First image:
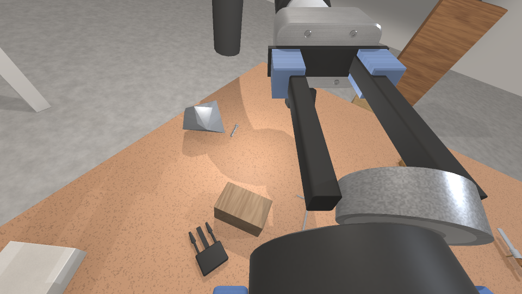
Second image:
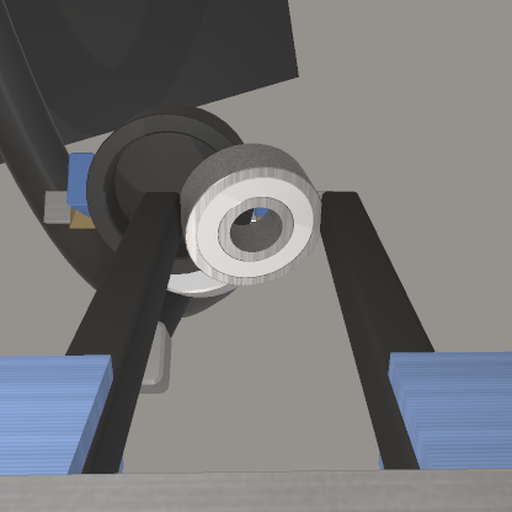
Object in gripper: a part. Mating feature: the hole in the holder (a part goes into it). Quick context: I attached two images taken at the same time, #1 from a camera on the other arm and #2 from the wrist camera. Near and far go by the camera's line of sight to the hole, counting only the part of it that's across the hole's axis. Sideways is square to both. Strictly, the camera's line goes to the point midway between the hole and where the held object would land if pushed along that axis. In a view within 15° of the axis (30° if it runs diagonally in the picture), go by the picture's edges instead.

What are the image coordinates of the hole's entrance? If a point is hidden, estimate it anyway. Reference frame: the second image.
(170, 197)
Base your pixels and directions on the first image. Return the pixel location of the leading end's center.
(400, 230)
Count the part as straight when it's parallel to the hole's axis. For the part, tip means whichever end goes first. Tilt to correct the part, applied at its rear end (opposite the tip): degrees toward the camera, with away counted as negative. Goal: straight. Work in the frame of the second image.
11.8°
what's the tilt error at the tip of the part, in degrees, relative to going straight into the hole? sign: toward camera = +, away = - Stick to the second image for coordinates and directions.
+11.8°
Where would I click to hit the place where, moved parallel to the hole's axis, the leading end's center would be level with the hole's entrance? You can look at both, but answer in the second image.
(245, 196)
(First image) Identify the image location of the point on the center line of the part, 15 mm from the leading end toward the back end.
(395, 190)
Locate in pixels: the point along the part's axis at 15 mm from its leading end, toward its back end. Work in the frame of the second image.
(256, 229)
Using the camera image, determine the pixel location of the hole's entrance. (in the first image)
(337, 257)
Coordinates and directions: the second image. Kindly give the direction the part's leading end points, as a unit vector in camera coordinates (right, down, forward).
[-0.24, -0.55, 0.80]
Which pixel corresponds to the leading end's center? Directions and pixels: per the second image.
(245, 204)
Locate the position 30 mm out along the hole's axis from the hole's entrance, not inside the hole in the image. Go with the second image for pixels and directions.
(157, 227)
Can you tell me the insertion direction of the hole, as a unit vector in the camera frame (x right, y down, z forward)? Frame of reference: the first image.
[0.00, 0.71, -0.70]
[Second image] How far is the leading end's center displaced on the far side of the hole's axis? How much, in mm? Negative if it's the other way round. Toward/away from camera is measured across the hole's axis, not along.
-7
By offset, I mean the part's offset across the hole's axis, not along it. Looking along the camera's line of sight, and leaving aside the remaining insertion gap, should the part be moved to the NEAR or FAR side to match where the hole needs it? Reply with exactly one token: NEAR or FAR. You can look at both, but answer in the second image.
FAR
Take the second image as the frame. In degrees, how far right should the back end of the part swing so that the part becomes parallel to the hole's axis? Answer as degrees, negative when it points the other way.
-16.4
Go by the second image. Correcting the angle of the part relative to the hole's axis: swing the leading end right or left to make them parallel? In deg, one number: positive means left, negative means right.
-16.4
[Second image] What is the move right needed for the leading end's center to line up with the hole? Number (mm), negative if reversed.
-25
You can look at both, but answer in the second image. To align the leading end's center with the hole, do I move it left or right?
Left
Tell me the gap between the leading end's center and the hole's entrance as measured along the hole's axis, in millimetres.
9 mm
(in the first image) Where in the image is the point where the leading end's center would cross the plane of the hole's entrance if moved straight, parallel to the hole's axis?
(414, 258)
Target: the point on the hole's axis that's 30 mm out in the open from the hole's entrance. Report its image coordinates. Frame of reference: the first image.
(317, 180)
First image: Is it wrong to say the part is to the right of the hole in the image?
No
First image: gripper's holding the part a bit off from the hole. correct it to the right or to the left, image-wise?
to the left
